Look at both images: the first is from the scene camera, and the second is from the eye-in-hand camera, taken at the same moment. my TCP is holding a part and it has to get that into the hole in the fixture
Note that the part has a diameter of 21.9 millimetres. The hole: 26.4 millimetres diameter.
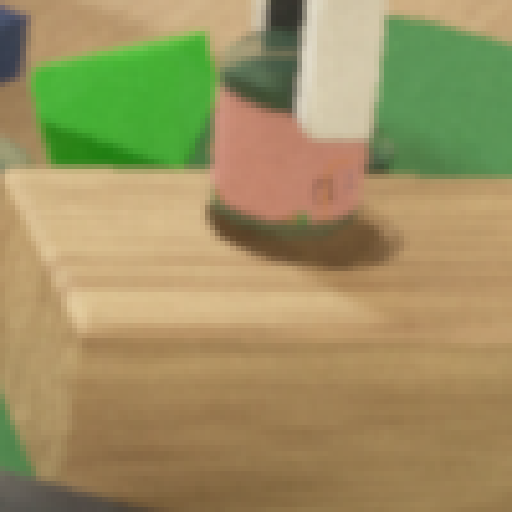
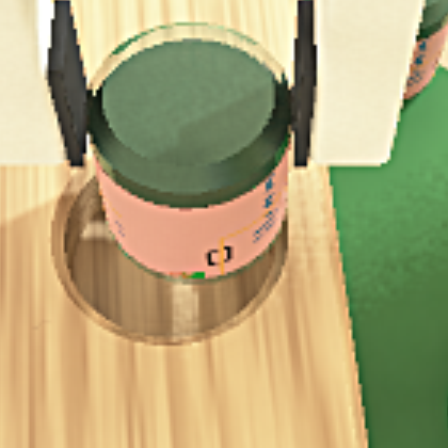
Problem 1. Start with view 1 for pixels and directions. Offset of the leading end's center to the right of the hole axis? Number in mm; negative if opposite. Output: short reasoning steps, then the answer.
Leading end at (282, 212), hole at (303, 227)
Gap along the axis ≈ 0.7 mm
Pushed straight in, it lands at (282, 217)
Its miss has a component of 23.0 px left
Scale that way ≈ 6.9 px/mm
Offset = 23.0 / 6.9 = 3.3 mm
Final answer: -3.3
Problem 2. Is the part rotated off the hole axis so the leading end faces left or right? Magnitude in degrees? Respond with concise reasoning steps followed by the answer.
Leading end at (282, 212)
10 mm back along its center line: (289, 150)
If it were straight, that would be at (292, 149)
The difference has a component of 2.9 px left
At about 6.93 px/mm, that's 2.9 / 6.93 = 0.4 mm
Its back end leans asin(0.4 / 10) = 2° that way, so its leading end points right
Final answer: Right, 2 degrees
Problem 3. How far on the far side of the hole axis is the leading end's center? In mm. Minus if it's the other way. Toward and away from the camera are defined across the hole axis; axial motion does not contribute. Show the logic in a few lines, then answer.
View 1: leading end at (282, 212), hole at (303, 227)
View 2: leading end at (196, 211), hole at (169, 232)
Let g be the gap along the axis, d the offset away from view 1's camera, and s the offset to the right in view 1
s ≈ -3.3 mm
In view 1 it looks 1.6 mm out along the axis: 0.92 g + 0.39 d = 1.6
In view 2 it looks 3.5 mm across the axis (right is positive): 0.94 d - 0.34 s = 3.5
Solving: g = 0.7 mm, d = 2.5 mm
Final answer: +2.5
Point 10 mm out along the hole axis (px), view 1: (313, 163)
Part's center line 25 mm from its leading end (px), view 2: (188, 94)
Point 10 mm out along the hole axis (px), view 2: (167, 195)
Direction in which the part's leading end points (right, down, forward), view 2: [0.01, 0.50, 0.87]
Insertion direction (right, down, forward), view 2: [-0.02, 0.45, 0.89]
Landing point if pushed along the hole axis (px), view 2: (196, 213)
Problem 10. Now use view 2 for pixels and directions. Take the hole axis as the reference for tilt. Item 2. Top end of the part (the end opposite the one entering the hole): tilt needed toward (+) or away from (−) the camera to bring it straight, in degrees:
3°
